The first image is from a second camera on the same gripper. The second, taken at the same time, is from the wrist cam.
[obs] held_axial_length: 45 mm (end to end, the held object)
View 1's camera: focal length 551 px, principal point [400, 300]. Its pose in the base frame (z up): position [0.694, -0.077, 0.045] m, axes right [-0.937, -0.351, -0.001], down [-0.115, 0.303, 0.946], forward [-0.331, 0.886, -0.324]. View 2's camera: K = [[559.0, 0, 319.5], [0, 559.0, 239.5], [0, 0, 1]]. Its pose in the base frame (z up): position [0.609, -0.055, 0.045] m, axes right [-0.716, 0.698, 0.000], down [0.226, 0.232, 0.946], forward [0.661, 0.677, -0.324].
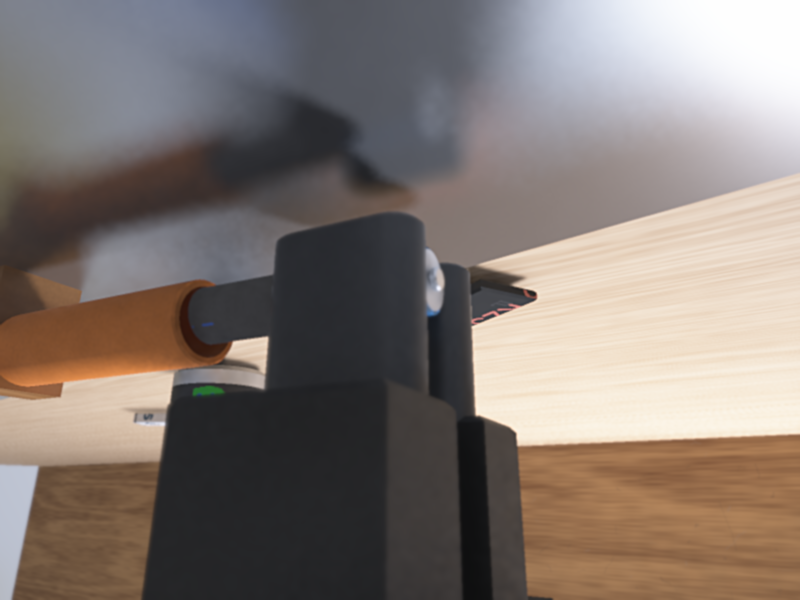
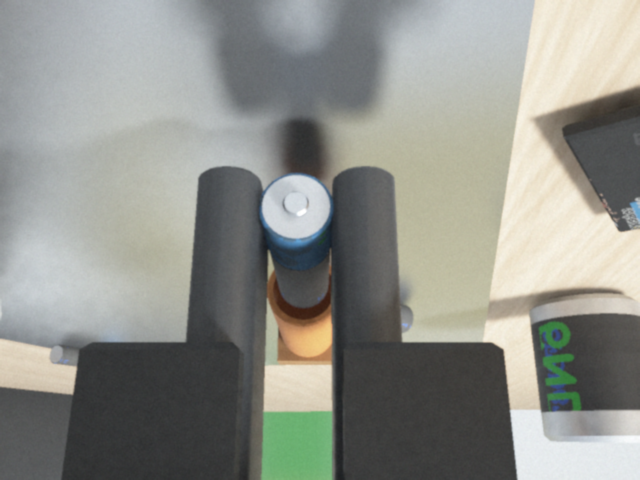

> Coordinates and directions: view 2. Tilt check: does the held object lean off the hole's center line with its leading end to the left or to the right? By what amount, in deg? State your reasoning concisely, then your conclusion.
Leading end at [303, 284]
30 mm back along its center line: [299, 238]
If it were straight, that would be at [298, 238]
The difference has a component of 0.3 px to the right
At about 6.12 px/mm, that's 0.3 / 6.12 = 0.0 mm
Its rear end leans asin(0.0 / 30) = 0° that way
Answer: 0°
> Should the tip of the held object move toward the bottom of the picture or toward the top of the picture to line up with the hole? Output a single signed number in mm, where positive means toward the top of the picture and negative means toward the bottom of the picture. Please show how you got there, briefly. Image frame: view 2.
Leading end at [303, 284], hole at [303, 289]
Gap along the axis ≈ 0.2 mm
Pushed straight in, it lands at [303, 284]
Its miss has a component of 5.1 px toward the top of the picture
Scale that way ≈ 4.55 px/mm
Offset = 5.1 / 4.55 = 1.1 mm
Answer: -1.1
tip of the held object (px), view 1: [208, 315]
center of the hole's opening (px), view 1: [207, 321]
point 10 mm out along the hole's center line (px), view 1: [250, 315]
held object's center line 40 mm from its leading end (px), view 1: [408, 283]
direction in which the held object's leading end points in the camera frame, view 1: [-0.91, 0.13, 0.40]
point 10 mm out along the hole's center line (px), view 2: [302, 277]
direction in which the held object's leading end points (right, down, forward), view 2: [0.00, 0.32, 0.95]
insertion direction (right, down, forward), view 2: [0.00, 0.32, 0.95]
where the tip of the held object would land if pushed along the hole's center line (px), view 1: [207, 316]
